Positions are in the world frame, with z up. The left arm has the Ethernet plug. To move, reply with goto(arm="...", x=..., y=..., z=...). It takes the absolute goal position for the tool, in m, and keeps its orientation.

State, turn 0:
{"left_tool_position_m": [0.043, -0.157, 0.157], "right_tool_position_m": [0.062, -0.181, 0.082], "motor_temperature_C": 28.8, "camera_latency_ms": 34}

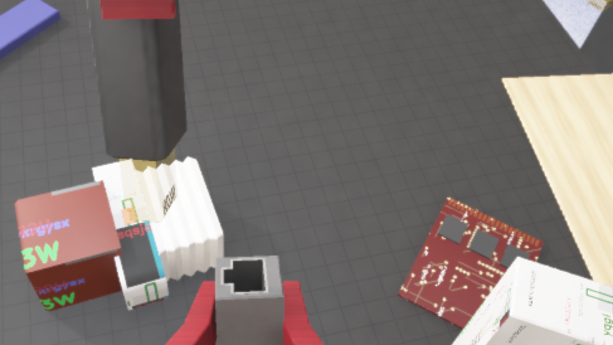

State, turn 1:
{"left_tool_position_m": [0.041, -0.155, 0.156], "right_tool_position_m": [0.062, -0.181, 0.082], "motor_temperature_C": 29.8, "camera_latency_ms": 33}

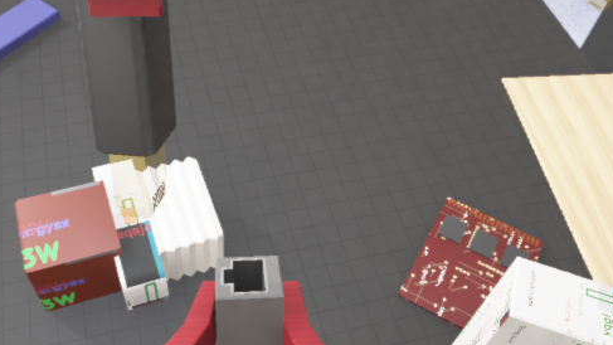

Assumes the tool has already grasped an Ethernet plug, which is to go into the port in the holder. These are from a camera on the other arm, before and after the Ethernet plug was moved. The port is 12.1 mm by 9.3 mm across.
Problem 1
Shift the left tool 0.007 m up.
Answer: goto(arm="left", x=0.041, y=-0.155, z=0.163)
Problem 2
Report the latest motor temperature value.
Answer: 29.8 C
